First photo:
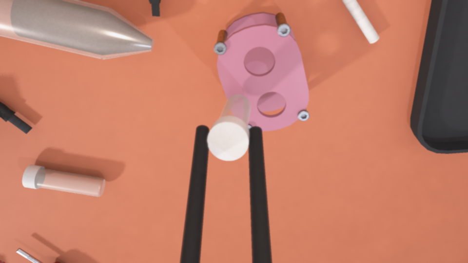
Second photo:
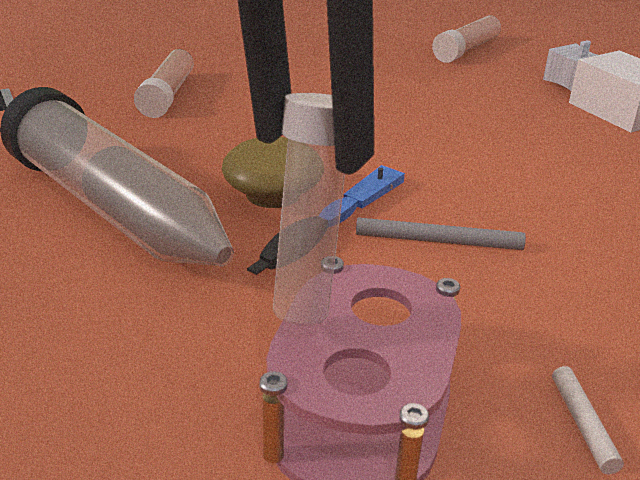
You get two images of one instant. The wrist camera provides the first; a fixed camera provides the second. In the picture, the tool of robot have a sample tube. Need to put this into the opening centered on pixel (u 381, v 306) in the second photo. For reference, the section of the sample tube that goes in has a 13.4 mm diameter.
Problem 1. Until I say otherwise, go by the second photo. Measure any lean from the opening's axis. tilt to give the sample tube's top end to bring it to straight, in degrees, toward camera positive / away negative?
+13°

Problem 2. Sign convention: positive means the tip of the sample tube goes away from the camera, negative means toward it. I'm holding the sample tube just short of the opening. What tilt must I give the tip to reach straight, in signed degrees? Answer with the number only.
13

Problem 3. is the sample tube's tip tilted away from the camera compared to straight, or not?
no

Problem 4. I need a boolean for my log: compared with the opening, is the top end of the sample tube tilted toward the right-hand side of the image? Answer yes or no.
yes

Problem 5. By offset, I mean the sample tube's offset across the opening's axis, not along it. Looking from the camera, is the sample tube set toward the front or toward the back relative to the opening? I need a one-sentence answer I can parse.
It is set toward the front.

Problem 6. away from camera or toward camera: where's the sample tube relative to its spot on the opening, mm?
toward camera, 13.8 mm

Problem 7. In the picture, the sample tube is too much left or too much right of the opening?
Too much left
